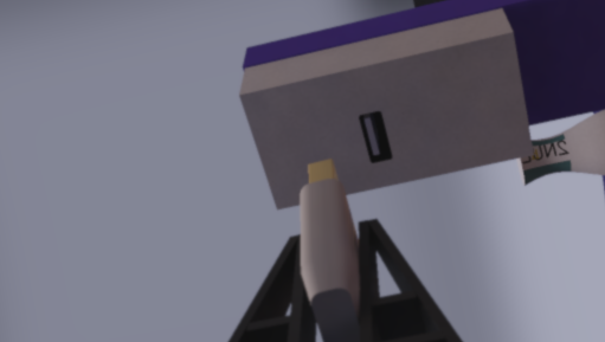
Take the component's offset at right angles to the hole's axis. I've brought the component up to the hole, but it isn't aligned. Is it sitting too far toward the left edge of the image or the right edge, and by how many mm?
The left edge, 9.9 mm

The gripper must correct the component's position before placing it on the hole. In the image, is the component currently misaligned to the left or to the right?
To the left

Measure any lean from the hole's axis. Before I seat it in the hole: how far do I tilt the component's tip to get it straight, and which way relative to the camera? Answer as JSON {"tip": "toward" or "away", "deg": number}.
{"tip": "toward", "deg": 4}

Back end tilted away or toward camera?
toward

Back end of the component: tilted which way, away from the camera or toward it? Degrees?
Toward the camera, 4°

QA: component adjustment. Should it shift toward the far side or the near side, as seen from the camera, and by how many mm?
Far side, 11.0 mm

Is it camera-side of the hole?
Yes.

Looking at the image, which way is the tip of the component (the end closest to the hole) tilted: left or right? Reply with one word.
left

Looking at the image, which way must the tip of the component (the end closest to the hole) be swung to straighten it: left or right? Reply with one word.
right
